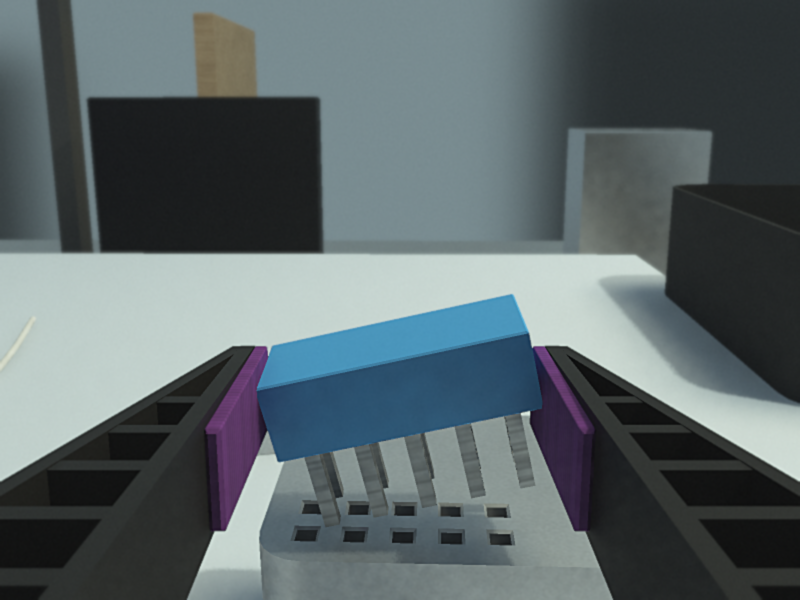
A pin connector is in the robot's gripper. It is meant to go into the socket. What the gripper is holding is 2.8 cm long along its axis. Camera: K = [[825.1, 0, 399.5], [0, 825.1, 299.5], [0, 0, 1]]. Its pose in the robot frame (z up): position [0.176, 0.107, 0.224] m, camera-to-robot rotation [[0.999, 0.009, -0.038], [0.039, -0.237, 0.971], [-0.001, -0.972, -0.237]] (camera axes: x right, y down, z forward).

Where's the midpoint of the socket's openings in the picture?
[403, 521]
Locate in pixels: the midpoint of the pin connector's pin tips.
[428, 488]
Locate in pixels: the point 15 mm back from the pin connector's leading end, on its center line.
[408, 409]
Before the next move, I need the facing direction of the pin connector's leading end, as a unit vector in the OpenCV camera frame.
[0.22, 0.92, 0.32]
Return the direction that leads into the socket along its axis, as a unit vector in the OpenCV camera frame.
[0.00, 0.95, 0.31]
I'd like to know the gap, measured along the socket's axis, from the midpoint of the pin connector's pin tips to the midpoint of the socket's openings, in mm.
6.5
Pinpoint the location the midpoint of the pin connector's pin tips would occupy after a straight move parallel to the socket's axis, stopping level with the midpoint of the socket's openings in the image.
[428, 522]
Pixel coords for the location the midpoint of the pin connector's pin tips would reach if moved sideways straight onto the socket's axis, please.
[403, 487]
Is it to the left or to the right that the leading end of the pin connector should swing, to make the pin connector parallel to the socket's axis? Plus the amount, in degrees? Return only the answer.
13° left
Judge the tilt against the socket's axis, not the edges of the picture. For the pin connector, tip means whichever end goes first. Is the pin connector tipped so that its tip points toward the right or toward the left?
Its tip points toward the right.
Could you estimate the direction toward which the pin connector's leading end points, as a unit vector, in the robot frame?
[0.22, 0.11, -0.97]
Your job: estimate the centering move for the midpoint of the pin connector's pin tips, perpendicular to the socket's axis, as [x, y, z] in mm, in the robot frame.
[-4.1, 0.2, 0.0]
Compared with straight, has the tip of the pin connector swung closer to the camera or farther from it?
farther
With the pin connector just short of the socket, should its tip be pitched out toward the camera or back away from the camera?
Out toward the camera
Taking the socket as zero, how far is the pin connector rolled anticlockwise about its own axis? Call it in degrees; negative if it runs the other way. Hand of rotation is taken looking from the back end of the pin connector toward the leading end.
2
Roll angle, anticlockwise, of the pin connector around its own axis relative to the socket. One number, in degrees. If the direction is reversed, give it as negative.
2
